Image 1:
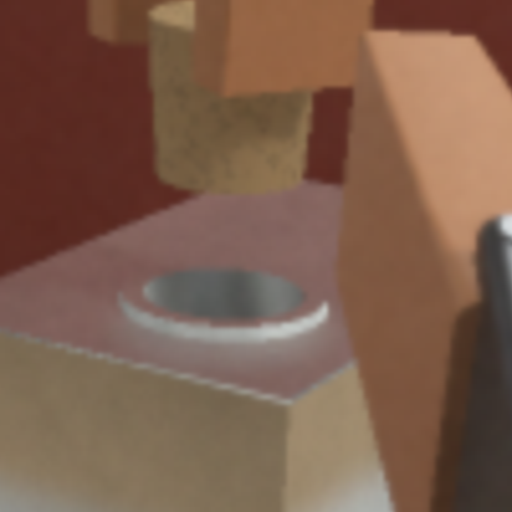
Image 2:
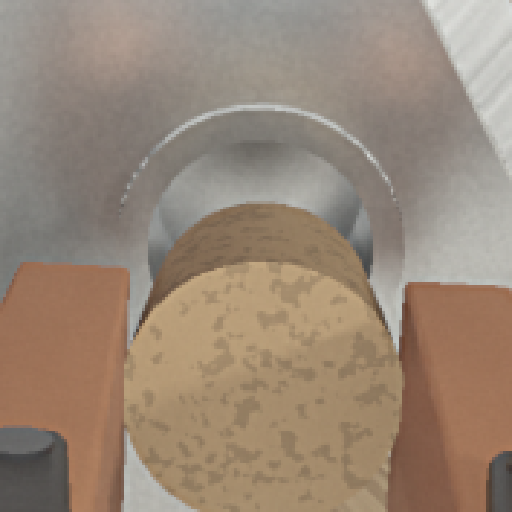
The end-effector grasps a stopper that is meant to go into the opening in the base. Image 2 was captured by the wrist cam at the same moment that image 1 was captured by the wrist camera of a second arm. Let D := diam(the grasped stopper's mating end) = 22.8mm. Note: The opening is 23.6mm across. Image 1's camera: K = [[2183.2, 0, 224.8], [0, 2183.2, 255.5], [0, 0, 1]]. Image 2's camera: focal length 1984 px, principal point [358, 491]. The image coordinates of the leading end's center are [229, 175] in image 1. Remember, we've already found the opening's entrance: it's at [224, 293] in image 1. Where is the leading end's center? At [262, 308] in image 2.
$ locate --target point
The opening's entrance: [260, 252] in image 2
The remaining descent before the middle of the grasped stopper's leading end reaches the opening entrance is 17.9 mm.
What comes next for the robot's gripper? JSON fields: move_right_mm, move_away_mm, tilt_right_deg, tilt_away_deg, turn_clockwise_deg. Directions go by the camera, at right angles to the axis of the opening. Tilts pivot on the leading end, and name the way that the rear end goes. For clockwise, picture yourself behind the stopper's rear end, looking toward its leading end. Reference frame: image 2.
{"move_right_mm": 0.0, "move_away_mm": 0.1, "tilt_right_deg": 0, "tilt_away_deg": 0, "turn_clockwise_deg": 0}
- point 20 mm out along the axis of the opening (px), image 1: [229, 161]
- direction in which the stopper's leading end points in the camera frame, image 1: [-0.03, 0.95, 0.30]
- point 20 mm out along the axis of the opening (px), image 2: [262, 316]
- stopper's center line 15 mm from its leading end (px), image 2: [263, 363]
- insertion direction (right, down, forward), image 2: [-0.05, -0.41, 0.91]
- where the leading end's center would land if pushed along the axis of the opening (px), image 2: [260, 251]
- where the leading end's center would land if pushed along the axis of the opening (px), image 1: [225, 293]
